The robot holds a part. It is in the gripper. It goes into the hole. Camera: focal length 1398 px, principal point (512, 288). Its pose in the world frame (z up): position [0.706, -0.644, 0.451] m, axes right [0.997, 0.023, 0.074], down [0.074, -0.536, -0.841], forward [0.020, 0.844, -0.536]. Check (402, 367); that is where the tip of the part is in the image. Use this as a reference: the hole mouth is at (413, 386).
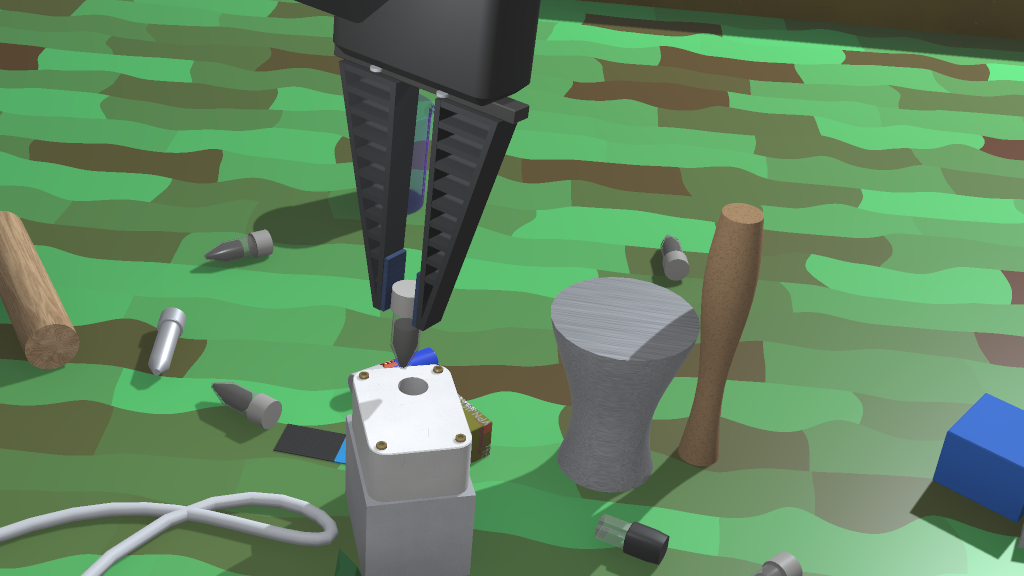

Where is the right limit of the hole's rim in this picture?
(428, 386)
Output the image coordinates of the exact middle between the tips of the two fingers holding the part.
(406, 313)
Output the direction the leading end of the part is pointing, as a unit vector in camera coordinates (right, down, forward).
[-0.12, 0.87, 0.48]
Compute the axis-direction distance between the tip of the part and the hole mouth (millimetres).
12
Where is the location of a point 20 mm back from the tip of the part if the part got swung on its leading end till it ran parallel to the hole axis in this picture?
(404, 331)
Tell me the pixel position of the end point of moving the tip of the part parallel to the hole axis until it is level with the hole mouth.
(402, 388)
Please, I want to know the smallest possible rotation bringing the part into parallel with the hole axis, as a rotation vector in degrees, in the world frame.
[3, -2, 0]
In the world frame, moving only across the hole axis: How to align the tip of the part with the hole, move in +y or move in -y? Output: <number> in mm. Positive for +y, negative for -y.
2
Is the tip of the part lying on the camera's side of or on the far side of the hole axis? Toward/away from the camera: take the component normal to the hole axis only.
Camera's side
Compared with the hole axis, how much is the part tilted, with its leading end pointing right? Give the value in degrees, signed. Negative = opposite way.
-3
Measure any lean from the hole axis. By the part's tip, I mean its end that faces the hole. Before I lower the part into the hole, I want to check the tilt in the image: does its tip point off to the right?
No
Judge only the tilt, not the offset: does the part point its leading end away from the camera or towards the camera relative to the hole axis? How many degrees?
3° towards
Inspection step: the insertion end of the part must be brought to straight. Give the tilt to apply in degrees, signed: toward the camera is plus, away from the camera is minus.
-3°
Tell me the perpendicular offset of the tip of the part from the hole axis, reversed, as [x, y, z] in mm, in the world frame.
[4.8, 2.5, 0.0]
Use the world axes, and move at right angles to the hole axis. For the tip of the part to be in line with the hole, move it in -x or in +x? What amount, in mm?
5 mm +x
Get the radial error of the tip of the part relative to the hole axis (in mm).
5
